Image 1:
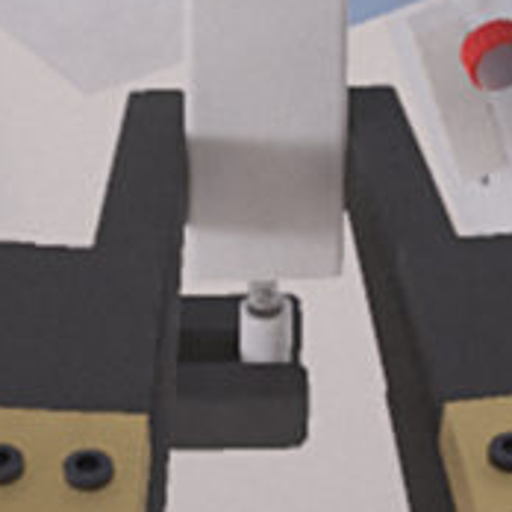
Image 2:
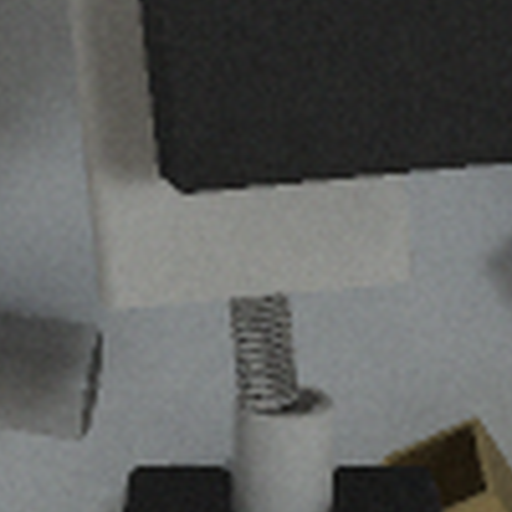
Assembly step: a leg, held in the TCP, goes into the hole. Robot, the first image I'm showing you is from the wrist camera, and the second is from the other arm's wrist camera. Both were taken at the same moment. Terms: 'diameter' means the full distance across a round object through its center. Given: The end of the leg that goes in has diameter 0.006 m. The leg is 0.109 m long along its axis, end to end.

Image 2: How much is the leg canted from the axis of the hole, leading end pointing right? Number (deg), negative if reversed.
6

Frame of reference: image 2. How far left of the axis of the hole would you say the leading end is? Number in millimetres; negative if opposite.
1.5

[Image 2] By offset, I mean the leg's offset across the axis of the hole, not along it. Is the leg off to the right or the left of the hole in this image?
The left
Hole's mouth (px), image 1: (266, 306)
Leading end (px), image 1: (263, 300)
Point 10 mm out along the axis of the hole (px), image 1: (266, 269)
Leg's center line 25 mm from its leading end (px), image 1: (263, 194)
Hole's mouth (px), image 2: (284, 399)
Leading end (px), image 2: (268, 397)
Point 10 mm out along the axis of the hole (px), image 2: (285, 303)
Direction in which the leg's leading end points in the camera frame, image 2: [0.10, 0.95, 0.28]
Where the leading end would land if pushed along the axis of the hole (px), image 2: (268, 401)
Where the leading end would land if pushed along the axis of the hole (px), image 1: (263, 301)
